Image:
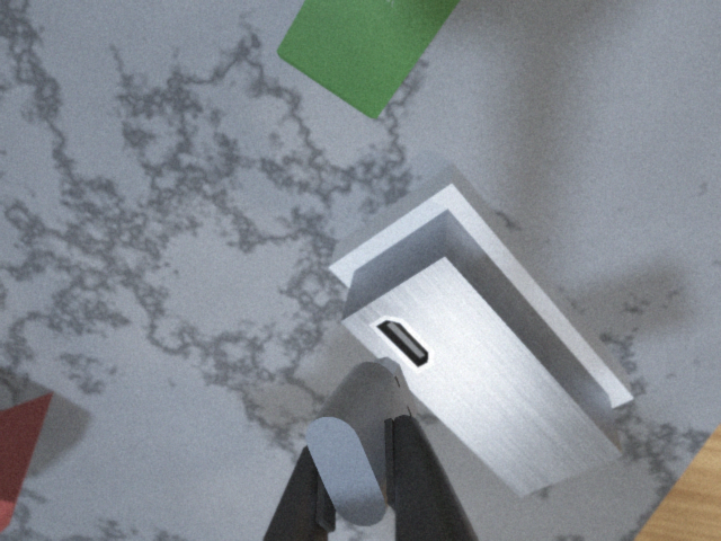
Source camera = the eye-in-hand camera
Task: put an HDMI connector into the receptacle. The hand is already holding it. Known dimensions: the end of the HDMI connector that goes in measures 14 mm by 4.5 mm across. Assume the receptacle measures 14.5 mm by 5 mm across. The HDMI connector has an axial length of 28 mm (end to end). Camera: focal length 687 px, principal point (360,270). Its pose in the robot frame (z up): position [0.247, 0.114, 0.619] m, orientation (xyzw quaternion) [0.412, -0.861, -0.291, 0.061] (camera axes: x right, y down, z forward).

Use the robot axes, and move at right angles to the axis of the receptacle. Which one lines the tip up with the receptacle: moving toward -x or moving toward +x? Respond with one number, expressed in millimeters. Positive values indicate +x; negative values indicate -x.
-2

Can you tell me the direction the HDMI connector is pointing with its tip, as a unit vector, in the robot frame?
[-0.33, 0.00, -0.95]

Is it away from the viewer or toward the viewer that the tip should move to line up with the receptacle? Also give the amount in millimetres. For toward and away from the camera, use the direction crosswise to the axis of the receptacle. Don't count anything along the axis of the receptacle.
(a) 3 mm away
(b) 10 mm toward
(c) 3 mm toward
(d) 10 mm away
a

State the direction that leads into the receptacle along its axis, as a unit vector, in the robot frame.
[0.00, 0.00, -1.00]

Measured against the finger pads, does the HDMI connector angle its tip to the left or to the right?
Right

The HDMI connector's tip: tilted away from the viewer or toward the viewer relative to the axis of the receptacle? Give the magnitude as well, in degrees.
14 degrees away

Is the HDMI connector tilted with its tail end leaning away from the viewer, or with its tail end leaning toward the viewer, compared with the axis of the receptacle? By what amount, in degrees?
14 degrees toward

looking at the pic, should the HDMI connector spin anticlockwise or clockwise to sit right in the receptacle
anticlockwise

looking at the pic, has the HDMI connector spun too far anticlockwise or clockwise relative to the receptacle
clockwise

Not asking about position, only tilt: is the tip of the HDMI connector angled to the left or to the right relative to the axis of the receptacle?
Right

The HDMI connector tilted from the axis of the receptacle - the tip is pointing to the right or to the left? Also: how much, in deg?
13 degrees right
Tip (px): (398,389)
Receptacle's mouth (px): (405,342)
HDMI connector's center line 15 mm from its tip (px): (373,428)
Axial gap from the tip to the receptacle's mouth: 18 mm
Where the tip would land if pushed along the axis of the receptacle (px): (406,330)
